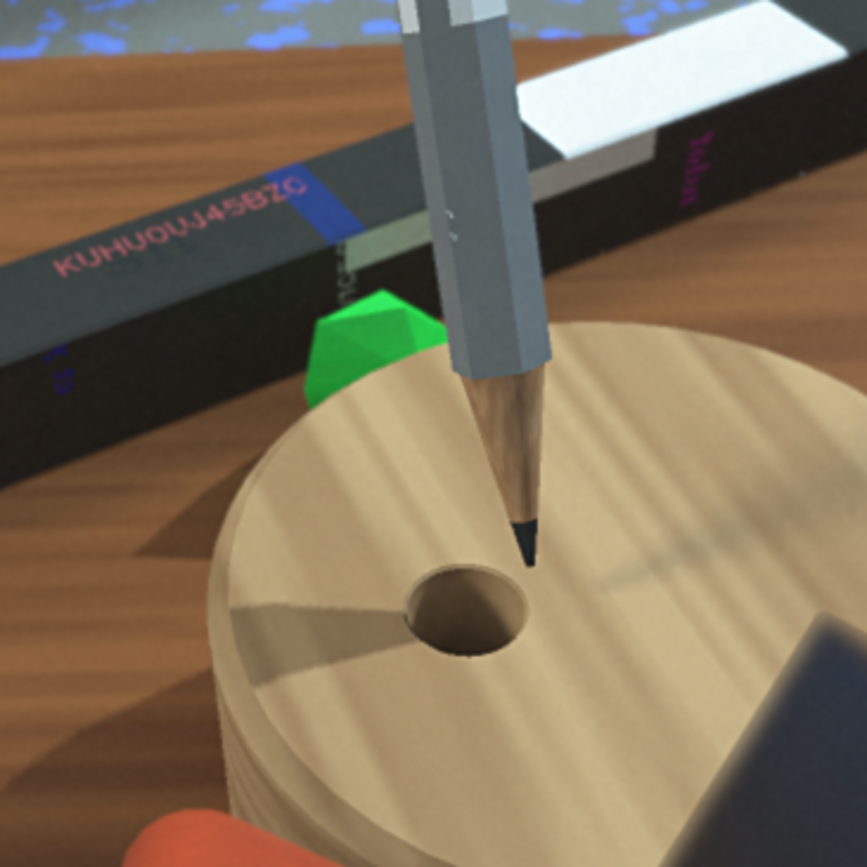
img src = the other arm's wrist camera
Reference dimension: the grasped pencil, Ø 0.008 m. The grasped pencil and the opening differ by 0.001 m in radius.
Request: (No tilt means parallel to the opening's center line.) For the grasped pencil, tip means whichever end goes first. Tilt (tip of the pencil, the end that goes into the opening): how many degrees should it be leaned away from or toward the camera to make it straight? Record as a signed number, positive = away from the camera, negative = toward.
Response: 26°

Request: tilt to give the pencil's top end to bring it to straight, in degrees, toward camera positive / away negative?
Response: +26°

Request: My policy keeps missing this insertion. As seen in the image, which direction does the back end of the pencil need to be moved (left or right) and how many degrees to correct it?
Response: Right, 12 degrees

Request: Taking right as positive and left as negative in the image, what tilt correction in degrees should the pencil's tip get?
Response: -12°

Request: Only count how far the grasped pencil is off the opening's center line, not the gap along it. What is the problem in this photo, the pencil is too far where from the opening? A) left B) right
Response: B

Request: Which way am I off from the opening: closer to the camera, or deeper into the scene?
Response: Deeper into the scene.
